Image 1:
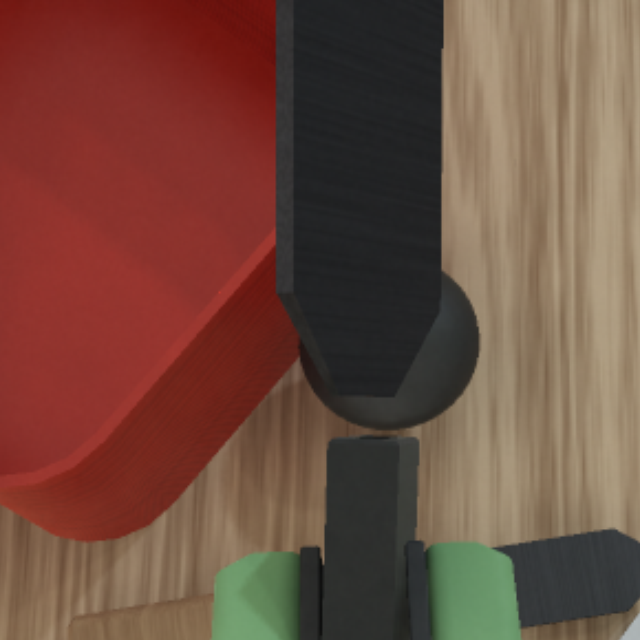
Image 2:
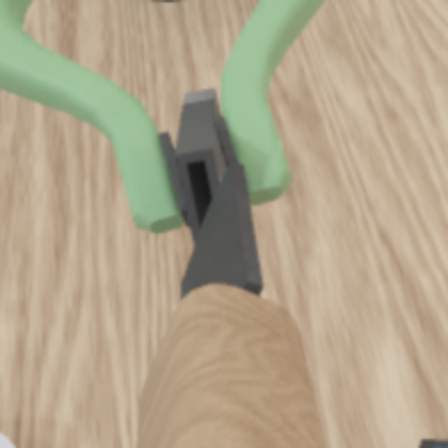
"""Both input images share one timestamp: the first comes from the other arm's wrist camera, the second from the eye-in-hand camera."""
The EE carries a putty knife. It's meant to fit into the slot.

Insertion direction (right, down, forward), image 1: [-0.04, 1.00, 0.08]
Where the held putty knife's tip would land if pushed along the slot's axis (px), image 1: [362, 437]
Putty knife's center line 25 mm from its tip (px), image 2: [213, 260]
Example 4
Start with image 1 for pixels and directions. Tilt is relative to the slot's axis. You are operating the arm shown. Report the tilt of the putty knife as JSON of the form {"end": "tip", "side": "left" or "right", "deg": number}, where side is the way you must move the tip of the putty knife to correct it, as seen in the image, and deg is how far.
{"end": "tip", "side": "left", "deg": 2}
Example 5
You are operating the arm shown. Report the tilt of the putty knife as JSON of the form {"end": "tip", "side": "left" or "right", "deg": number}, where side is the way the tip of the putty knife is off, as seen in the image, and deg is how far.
{"end": "tip", "side": "right", "deg": 2}
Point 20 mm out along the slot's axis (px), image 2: [207, 268]
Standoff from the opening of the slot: 3.5 mm
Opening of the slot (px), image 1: [378, 437]
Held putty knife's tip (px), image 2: [210, 210]
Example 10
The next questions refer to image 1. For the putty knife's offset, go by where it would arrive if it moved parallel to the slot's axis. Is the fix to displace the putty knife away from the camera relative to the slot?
Yes
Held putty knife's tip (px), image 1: [363, 396]
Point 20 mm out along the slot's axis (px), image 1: [385, 207]
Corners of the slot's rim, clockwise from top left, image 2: [185, 163], [204, 159], [231, 289], [213, 293]
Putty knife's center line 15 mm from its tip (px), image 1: [364, 218]
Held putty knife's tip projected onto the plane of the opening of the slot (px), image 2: [211, 204]
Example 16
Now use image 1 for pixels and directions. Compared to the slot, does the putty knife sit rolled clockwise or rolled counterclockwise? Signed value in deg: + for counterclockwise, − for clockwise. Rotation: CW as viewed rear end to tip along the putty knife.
-33
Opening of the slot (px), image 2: [209, 227]
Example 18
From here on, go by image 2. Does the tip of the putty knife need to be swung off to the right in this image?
Yes.
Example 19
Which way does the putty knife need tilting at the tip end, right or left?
Right
